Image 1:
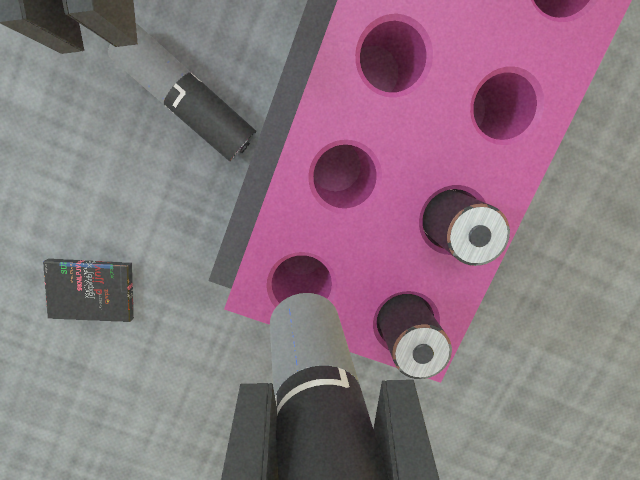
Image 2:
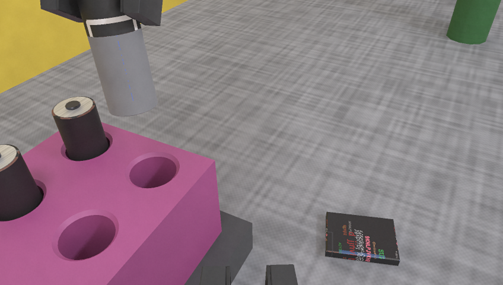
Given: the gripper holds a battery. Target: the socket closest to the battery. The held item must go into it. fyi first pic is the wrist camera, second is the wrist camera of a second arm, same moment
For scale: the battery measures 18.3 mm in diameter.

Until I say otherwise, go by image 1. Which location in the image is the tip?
[304, 322]

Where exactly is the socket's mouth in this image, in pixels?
[301, 285]

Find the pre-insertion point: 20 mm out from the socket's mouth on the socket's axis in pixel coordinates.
[301, 308]

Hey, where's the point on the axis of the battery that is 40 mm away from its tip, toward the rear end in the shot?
[326, 445]

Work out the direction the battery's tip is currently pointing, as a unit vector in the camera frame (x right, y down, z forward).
[-0.15, -0.40, 0.90]

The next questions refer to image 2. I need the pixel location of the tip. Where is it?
[134, 107]

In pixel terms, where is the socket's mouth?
[152, 169]

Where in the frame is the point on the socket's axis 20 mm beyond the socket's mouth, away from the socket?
[143, 132]

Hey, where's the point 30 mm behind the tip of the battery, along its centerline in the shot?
[113, 26]

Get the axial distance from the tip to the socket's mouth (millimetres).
33.5 mm

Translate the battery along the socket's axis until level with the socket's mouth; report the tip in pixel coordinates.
[149, 171]

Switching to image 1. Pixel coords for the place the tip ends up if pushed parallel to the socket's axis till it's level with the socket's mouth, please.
[303, 280]

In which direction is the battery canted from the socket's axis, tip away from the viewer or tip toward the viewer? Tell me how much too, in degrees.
toward, 10°

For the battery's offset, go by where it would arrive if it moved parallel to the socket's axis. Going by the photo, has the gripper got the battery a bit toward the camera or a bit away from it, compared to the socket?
A bit toward the camera, 1.8 mm.

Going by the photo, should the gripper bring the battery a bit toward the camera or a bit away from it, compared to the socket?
A bit away from the camera, 1.8 mm.

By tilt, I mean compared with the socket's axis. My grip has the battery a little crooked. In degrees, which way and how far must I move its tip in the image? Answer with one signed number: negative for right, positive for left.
-6°
